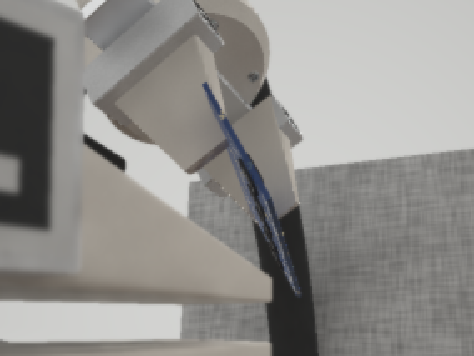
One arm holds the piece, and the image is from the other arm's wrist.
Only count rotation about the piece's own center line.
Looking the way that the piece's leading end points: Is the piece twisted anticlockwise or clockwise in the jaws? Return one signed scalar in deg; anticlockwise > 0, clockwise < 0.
18
